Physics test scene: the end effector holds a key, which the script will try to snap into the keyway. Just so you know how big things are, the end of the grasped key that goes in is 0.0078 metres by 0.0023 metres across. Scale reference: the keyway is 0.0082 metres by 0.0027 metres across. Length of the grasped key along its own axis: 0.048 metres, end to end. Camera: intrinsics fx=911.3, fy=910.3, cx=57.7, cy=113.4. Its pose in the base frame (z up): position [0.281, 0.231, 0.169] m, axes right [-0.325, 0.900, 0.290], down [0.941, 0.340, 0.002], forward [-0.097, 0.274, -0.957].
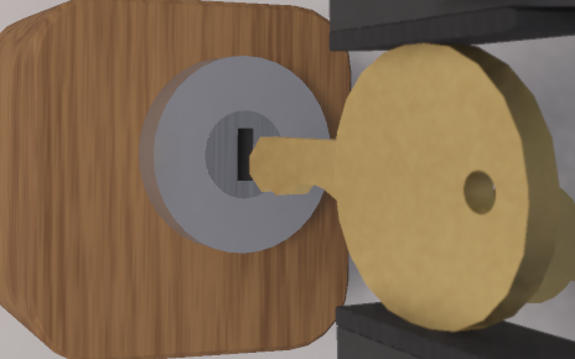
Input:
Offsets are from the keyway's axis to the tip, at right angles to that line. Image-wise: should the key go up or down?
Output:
Up
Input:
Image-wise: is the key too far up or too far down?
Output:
Too far down
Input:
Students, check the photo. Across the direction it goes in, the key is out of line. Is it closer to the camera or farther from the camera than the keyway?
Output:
Closer
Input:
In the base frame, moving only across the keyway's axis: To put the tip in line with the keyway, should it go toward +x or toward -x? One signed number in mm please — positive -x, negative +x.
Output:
3.2
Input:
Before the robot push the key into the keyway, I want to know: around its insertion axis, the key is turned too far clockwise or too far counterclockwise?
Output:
Too far counterclockwise
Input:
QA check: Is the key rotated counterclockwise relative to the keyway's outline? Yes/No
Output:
Yes
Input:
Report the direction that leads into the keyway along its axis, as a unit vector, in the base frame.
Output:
[0.00, 0.00, -1.00]
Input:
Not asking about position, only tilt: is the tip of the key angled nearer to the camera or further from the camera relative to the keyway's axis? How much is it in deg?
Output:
0.0°
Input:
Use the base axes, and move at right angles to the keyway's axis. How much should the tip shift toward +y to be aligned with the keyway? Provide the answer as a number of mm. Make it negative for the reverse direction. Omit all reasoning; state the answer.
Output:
7.2
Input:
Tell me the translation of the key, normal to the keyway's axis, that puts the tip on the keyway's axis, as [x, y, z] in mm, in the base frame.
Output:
[-3.2, 7.2, 0.0]
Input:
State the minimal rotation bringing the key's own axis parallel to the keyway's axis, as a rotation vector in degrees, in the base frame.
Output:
[0, 0, 0]
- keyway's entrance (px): [245, 154]
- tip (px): [257, 164]
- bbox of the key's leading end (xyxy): [249, 155, 265, 174]
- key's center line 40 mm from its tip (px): [471, 188]
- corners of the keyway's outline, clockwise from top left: [237, 128], [253, 128], [252, 180], [236, 180]
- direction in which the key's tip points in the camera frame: [-0.29, 0.00, 0.96]
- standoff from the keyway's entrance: 18.0 mm
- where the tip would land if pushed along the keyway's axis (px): [199, 158]
